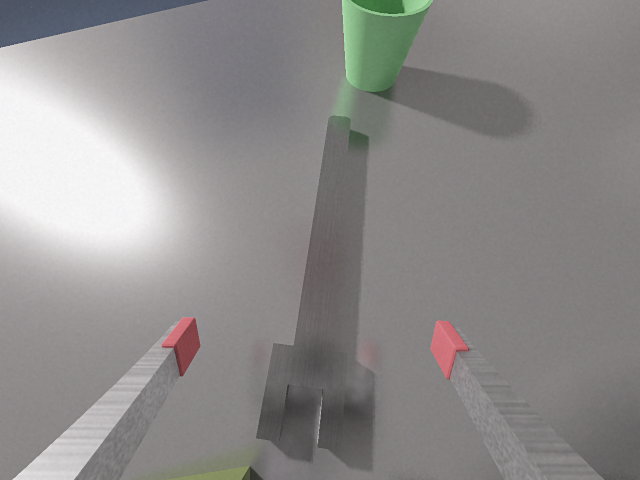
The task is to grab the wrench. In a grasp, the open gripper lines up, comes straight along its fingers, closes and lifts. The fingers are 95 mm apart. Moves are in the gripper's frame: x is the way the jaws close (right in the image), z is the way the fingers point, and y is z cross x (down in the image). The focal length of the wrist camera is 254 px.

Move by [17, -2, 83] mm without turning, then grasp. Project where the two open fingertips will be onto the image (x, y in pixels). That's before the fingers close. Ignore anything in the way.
[274, 248] and [407, 250]

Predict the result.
It's held firmly, and lifts cleanly.

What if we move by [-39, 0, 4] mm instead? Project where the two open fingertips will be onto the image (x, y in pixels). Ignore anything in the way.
[110, 323] and [337, 326]

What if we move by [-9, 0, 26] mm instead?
[204, 295] and [394, 298]
